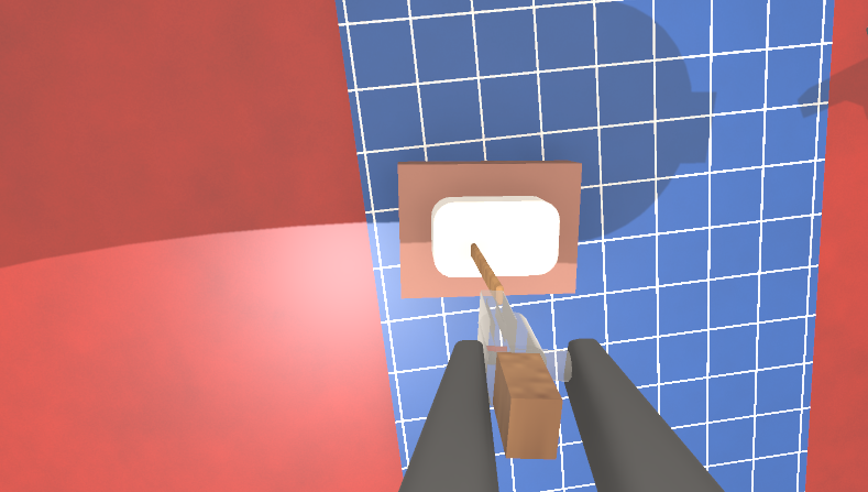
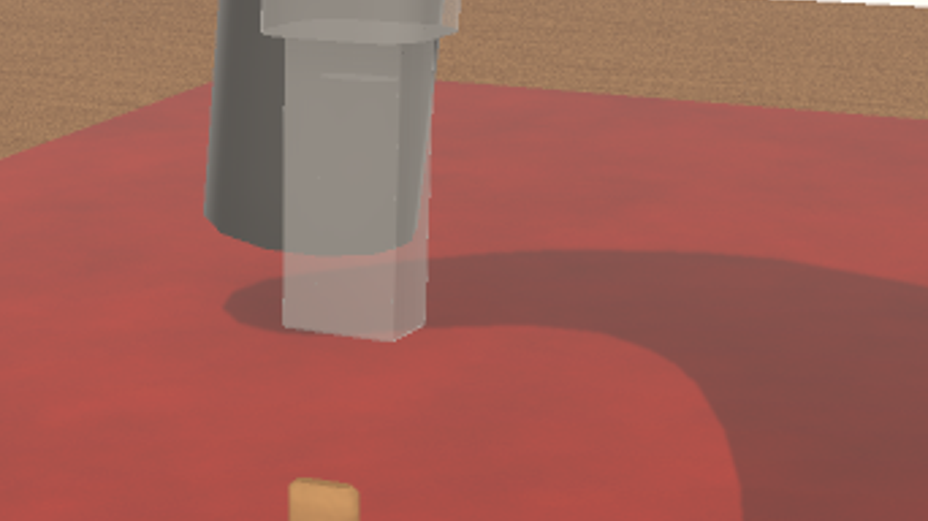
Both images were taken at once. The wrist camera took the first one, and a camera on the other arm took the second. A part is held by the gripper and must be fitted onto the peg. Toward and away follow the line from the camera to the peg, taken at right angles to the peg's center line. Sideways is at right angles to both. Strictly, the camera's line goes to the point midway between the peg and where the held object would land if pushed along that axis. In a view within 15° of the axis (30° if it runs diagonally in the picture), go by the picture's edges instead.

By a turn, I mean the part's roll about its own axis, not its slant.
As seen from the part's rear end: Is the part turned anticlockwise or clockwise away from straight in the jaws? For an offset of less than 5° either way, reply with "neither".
neither
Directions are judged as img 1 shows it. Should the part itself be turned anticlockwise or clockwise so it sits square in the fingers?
anticlockwise
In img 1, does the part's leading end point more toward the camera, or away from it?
away
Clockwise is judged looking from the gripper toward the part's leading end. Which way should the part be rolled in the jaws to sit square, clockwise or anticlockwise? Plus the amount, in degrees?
anticlockwise, 3.5°
